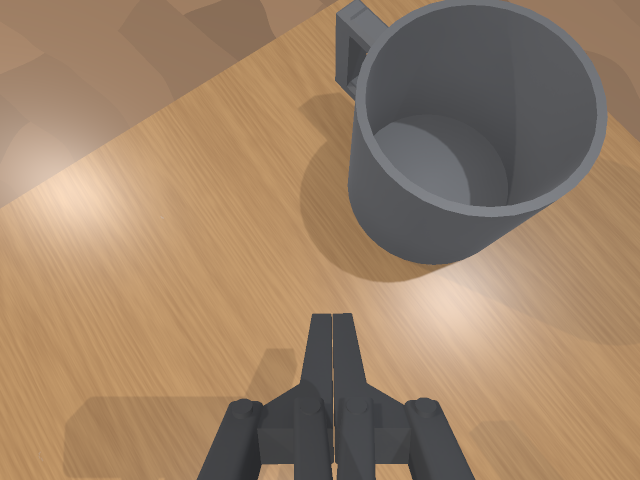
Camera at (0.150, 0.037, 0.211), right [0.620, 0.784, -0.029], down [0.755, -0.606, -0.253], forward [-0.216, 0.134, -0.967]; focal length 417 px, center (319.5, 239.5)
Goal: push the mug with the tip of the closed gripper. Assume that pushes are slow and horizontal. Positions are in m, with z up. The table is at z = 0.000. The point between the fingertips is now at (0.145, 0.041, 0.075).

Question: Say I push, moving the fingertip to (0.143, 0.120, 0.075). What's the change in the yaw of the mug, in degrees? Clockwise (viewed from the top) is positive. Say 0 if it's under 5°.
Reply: -22

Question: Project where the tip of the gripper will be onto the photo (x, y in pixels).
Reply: (507, 177)

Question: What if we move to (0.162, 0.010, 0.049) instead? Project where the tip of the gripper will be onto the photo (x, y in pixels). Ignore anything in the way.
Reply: (294, 422)

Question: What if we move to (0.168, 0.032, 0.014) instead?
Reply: (348, 387)
